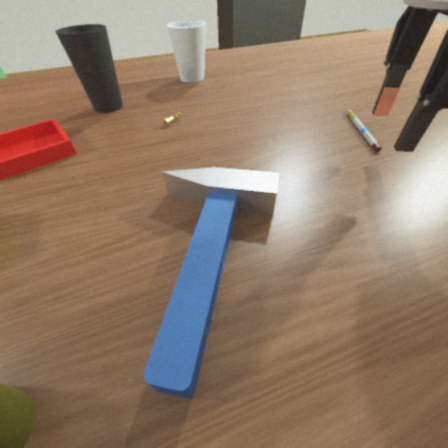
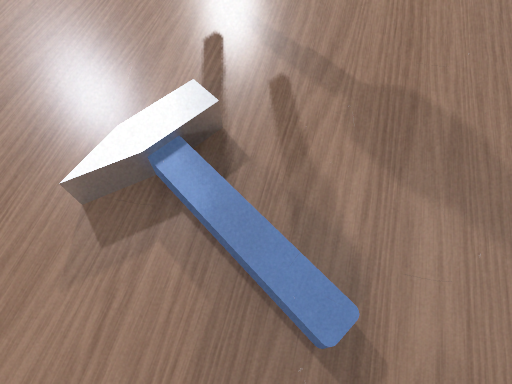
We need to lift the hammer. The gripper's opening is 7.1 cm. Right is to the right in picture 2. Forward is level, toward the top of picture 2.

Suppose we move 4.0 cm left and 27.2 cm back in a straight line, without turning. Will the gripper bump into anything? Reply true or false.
false
